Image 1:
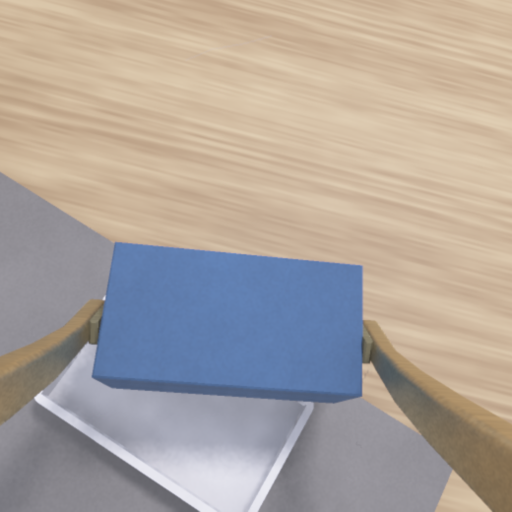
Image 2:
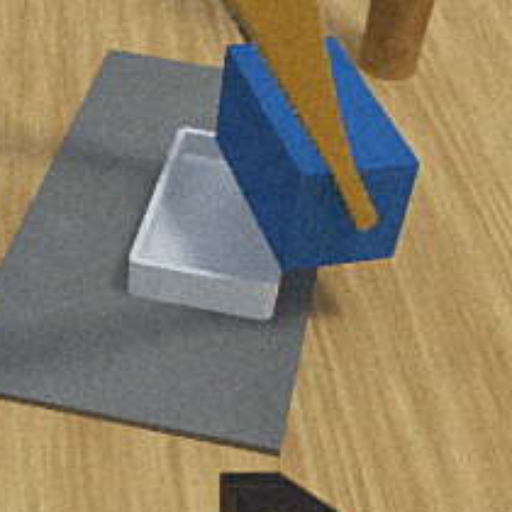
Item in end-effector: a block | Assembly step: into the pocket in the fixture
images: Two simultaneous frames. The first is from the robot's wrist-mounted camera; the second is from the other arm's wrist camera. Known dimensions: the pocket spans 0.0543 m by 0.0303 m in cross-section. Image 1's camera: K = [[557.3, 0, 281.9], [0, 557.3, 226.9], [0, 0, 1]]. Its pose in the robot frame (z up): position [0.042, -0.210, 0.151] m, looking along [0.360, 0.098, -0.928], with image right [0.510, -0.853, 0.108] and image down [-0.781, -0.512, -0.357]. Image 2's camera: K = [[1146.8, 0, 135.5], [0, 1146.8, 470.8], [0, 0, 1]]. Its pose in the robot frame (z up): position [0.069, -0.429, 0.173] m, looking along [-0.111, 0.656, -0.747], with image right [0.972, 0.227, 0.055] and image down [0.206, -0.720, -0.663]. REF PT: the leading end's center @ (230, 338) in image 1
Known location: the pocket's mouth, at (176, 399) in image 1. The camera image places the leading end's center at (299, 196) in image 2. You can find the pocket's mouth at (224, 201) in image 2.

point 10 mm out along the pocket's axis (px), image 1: (173, 395)
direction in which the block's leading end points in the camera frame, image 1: [-0.13, 0.35, 0.93]
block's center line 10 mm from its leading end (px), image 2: (306, 159)
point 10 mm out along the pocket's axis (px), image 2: (229, 166)
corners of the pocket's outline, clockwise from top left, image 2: (185, 131), (301, 152), (269, 283), (137, 257)
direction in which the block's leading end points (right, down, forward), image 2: [-0.05, 0.64, 0.76]
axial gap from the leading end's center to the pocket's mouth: 7.6 mm
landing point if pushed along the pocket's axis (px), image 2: (294, 223)
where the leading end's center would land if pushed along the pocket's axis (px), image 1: (229, 343)
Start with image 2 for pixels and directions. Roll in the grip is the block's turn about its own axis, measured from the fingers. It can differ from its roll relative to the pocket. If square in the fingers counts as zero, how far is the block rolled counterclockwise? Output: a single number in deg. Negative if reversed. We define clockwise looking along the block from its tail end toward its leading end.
0.0
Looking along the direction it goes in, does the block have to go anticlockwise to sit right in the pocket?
No
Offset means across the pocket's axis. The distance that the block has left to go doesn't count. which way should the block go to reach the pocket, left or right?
left
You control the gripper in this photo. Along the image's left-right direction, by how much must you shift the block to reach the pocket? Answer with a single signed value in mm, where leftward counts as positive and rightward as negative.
+17.2 mm
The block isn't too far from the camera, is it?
No, it isn't.
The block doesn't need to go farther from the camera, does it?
Yes, it does.
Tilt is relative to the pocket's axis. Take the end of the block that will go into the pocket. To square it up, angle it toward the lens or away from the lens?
Toward the lens
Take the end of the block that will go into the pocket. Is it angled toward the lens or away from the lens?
Away from the lens
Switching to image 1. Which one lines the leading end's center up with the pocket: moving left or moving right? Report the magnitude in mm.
12.0 mm left
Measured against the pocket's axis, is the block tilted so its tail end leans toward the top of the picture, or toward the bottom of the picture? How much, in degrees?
0.5° down
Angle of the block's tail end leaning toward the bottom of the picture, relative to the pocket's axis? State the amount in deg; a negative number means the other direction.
+0.5
